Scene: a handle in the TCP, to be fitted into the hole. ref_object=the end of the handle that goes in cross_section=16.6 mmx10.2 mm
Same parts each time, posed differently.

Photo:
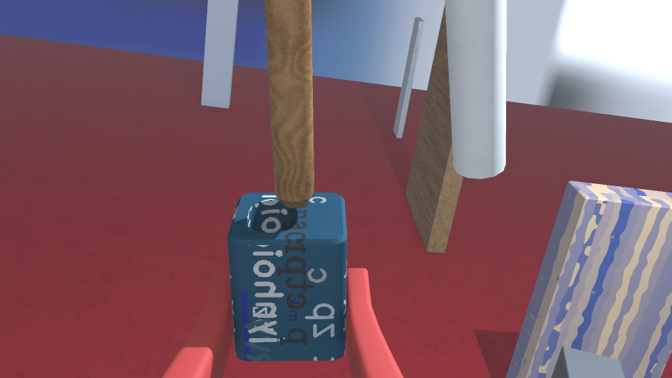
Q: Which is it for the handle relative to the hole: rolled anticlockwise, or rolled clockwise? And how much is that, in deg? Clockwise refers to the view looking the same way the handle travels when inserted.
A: 0°
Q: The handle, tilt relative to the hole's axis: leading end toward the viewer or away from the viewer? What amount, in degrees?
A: Away, 6°
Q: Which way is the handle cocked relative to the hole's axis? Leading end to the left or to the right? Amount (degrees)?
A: Right, 1°
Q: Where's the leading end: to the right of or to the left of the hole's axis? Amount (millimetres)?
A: Right, 6.2 mm
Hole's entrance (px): (272, 215)

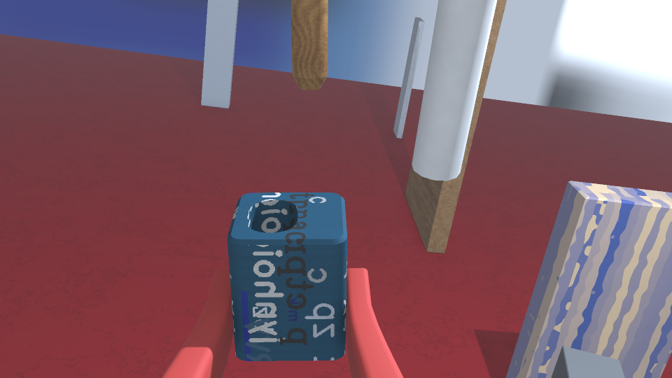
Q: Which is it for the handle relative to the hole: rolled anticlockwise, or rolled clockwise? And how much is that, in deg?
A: Clockwise, 2°
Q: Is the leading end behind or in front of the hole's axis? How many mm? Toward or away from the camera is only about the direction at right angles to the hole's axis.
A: Behind, 31.1 mm
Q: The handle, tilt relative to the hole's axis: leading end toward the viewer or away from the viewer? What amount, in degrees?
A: Toward, 5°
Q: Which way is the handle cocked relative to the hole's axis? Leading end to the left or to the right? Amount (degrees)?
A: 0°
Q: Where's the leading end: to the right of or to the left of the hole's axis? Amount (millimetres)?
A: Right, 11.5 mm
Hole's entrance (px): (272, 215)

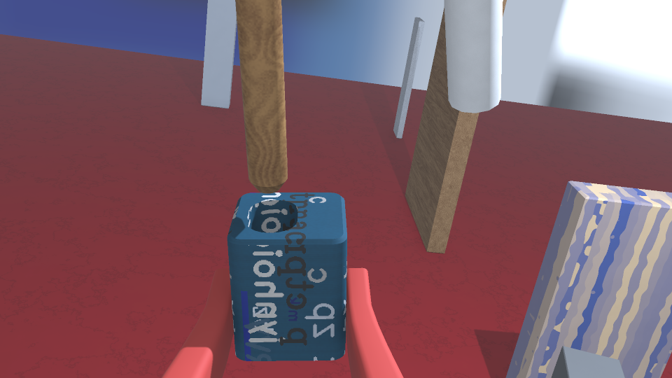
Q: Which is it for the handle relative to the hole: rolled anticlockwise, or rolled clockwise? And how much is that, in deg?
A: Anticlockwise, 9°
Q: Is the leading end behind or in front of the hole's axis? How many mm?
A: Behind, 2.7 mm
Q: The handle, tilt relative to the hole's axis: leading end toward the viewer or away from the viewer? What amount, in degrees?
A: Away, 7°
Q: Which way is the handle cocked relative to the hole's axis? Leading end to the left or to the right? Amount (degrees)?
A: Right, 1°
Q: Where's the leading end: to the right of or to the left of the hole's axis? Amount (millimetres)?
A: Left, 0.9 mm
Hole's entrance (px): (272, 215)

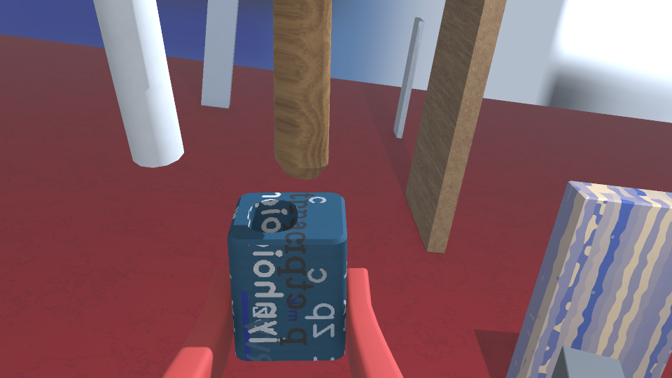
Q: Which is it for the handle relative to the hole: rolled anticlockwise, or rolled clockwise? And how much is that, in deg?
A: Anticlockwise, 39°
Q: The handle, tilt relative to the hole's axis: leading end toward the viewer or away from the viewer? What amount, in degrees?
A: Toward, 4°
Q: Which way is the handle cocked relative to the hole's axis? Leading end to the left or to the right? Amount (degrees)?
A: Left, 1°
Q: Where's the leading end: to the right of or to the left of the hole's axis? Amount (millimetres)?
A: Right, 7.8 mm
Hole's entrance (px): (272, 215)
